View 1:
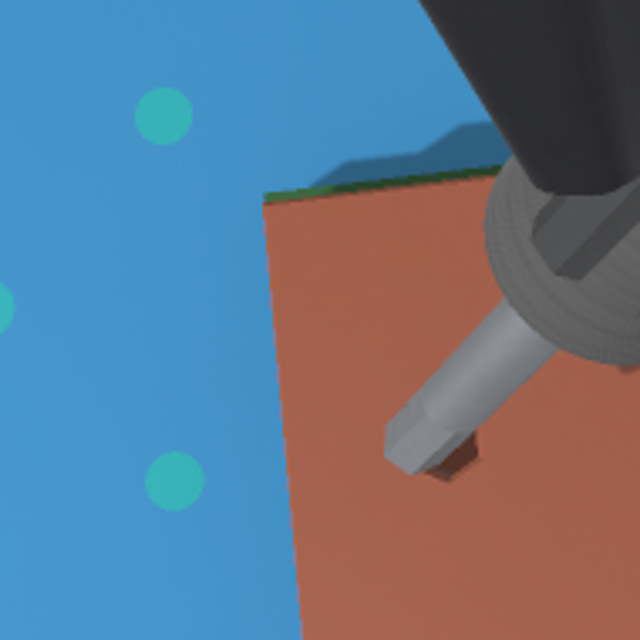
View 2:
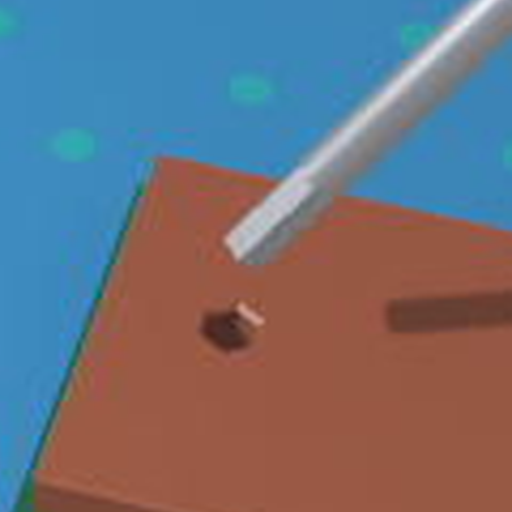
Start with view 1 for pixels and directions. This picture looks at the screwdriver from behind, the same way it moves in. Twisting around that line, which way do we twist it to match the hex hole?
Counterclockwise.

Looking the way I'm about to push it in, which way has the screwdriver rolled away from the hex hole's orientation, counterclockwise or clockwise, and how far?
Clockwise, 9°.

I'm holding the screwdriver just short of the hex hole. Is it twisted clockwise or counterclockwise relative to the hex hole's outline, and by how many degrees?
Clockwise, 9 degrees.

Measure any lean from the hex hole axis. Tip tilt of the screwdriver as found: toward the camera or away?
As found, the tip is tilted 29° away from the camera.

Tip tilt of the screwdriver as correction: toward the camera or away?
As correction, the tip should be tilted 29° toward the camera.

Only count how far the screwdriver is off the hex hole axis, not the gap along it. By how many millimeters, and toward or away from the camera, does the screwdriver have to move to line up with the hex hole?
0.6 mm away from the camera.

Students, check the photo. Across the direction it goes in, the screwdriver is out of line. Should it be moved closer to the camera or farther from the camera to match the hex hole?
Farther

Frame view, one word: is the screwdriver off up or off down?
down

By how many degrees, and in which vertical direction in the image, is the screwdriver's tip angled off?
19° down

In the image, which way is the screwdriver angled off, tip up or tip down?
Tip down

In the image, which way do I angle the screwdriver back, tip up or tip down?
Tip up
